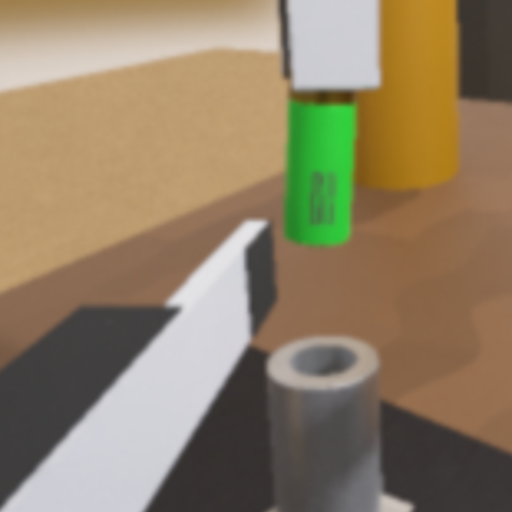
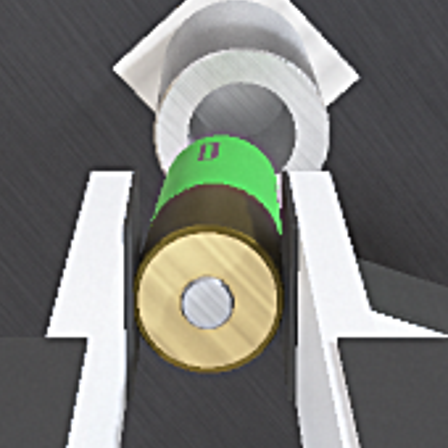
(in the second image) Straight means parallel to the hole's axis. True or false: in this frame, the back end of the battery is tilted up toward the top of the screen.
True
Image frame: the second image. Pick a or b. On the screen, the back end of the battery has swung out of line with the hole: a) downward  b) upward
b
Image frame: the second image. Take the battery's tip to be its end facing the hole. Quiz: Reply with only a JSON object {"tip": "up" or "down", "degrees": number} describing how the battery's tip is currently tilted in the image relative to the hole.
{"tip": "down", "degrees": 4.7}
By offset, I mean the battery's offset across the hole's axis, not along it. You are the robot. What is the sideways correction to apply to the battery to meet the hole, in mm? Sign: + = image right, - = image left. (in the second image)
+3 mm
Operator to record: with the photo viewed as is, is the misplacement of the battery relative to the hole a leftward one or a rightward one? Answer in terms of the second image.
Leftward
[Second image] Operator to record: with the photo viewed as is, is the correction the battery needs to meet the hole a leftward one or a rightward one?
Rightward
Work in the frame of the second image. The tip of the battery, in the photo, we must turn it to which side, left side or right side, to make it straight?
left
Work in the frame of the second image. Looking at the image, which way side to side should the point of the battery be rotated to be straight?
Left
